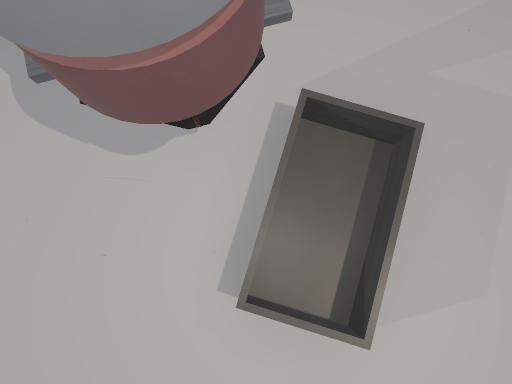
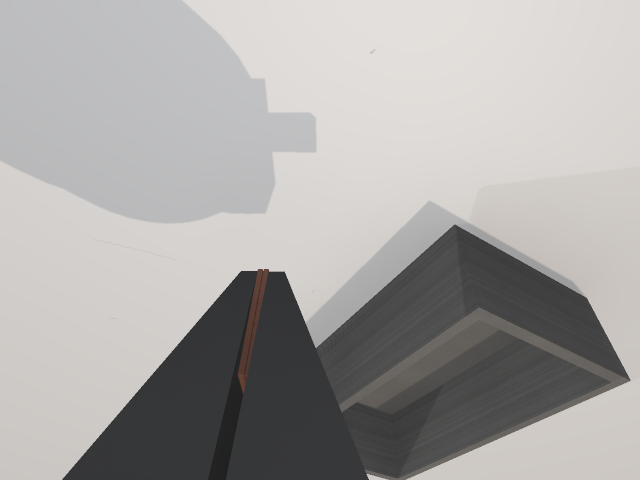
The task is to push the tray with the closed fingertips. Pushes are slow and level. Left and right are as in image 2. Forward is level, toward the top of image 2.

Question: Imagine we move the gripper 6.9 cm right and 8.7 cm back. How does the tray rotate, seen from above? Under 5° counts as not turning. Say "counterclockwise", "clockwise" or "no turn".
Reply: no turn

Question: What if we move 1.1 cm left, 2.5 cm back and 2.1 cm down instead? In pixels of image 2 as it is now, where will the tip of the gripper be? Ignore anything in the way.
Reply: (249, 287)

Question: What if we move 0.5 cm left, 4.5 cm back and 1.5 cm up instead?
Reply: (257, 409)

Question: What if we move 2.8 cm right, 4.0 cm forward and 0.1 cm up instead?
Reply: (378, 174)

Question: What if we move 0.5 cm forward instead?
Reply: (264, 273)

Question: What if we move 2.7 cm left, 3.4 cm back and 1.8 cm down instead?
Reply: (207, 306)

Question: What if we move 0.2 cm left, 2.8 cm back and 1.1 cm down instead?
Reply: (271, 315)
